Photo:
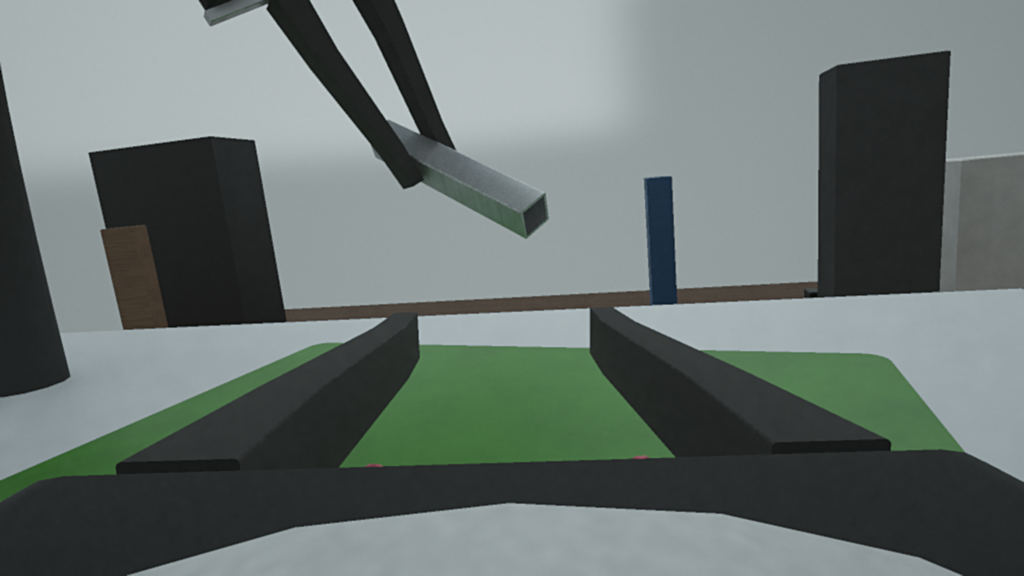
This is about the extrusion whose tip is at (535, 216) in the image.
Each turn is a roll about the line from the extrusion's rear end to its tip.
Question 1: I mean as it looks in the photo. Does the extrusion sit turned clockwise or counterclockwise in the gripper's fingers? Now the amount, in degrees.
counterclockwise, 3°

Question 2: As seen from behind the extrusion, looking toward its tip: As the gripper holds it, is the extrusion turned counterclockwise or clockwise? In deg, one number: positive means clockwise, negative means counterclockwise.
3
